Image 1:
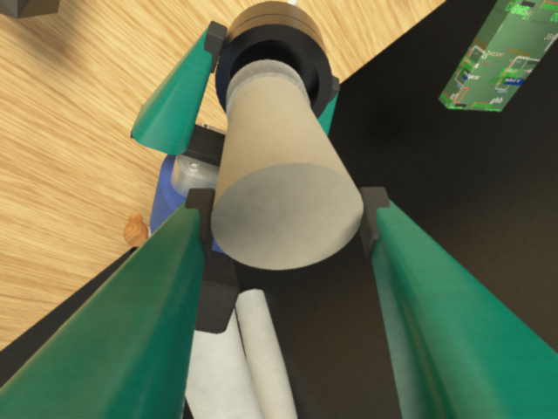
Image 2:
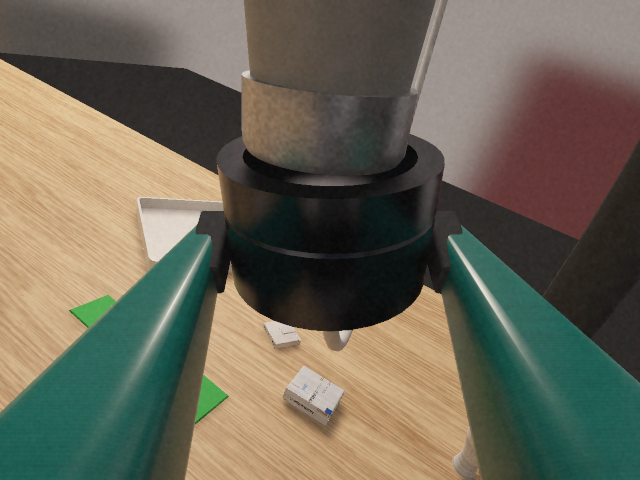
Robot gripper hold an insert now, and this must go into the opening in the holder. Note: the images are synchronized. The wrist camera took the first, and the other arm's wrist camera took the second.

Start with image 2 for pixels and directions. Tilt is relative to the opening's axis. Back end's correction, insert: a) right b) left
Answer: b
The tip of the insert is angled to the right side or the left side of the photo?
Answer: It is angled to the left side.
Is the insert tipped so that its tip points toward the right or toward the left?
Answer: Its tip points toward the left.
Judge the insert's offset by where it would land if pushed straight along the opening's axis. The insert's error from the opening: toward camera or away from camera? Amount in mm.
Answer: Toward camera, 4.1 mm.
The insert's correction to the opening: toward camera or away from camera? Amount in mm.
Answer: Away from camera, 4.1 mm.
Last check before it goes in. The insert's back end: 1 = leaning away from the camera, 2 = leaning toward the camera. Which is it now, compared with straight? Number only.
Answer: 1
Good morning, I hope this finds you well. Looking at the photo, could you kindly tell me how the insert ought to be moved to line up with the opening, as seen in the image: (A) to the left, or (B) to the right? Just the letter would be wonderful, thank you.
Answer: B
